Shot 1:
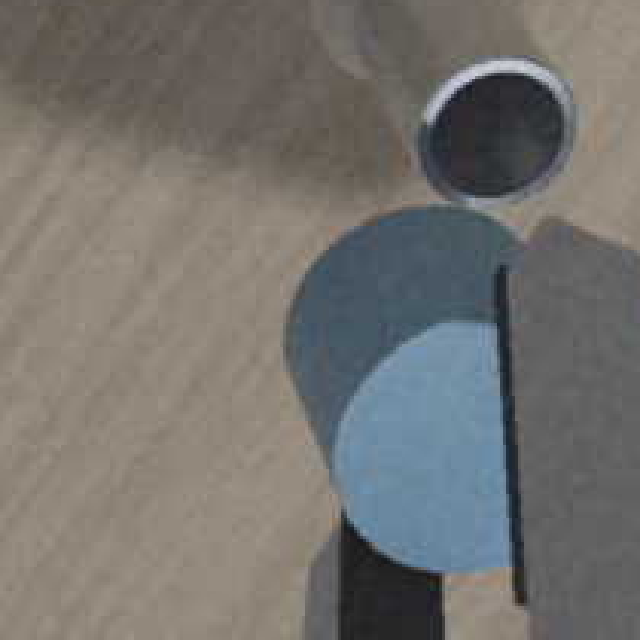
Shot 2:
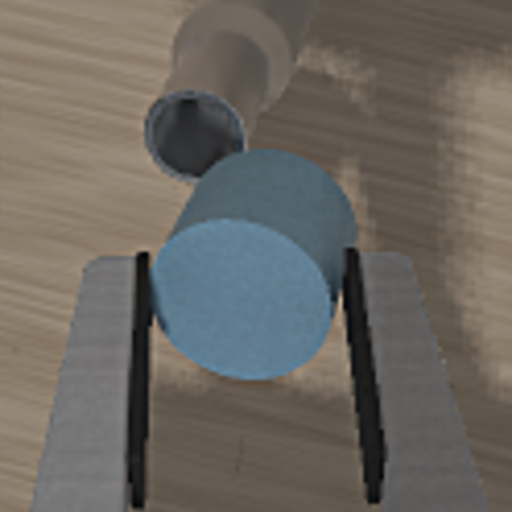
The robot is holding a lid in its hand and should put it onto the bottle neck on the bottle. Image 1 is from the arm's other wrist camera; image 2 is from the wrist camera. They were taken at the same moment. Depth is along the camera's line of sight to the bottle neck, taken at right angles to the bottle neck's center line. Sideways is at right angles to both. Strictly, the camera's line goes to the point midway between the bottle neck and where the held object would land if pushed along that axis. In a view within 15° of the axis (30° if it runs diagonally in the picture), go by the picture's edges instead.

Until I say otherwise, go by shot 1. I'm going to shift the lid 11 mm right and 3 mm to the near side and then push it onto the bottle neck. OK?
Not yet. Swing the lid's tail end 2° left and 4° to the far side, pivoting on its leading end. Then make that move, and slide it straight on.
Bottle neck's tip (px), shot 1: x=497, y=135
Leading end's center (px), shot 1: x=417, y=328
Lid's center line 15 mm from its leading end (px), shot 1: x=479, y=443
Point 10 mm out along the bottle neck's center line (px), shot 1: x=539, y=205
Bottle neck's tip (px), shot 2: x=194, y=138
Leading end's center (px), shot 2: x=272, y=224
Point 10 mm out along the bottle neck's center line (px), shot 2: x=175, y=177
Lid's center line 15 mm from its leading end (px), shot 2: x=239, y=300
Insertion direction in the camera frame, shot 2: [0.17, -0.49, 0.85]
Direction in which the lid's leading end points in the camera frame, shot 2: [0.24, -0.51, 0.83]
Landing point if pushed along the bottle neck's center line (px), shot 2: x=286, y=179
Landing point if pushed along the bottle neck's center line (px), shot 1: x=378, y=246
